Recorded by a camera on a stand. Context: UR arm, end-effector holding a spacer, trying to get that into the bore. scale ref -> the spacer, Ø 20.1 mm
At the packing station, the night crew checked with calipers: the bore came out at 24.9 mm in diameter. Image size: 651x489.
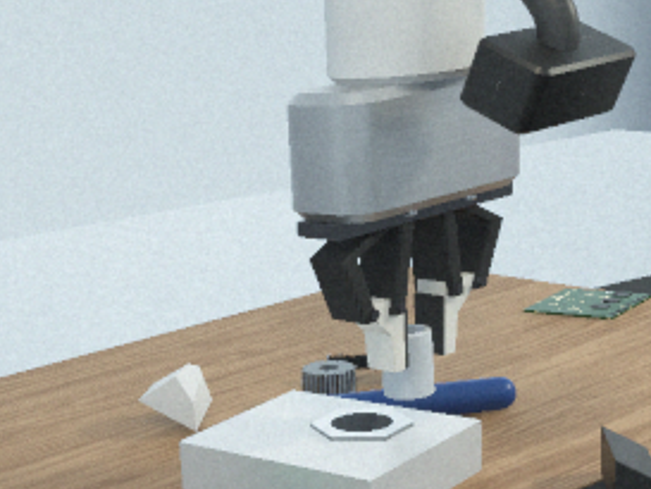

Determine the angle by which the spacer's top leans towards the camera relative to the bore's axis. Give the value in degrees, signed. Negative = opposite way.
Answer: -1

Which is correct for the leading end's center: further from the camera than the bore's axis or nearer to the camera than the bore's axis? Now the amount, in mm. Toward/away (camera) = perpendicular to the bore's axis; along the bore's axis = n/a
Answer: Unclear from this view: somewhere between 2.0 mm nearer and 11.0 mm further. A closer look or another angle would help.

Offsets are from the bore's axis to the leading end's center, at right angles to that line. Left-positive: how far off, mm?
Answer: -19.2 mm

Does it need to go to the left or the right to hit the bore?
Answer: left
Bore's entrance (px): (361, 422)
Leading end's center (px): (409, 392)
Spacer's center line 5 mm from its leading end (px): (408, 380)
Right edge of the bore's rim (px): (392, 421)
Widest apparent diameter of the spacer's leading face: 51 px
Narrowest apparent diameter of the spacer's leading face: 14 px
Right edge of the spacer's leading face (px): (434, 390)
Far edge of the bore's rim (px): (361, 412)
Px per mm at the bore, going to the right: 2.5
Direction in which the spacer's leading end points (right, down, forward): [0.13, 0.94, 0.30]
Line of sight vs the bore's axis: 71°
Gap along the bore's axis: 9.8 mm
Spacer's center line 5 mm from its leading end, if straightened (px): (408, 380)
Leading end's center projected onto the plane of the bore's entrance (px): (409, 415)
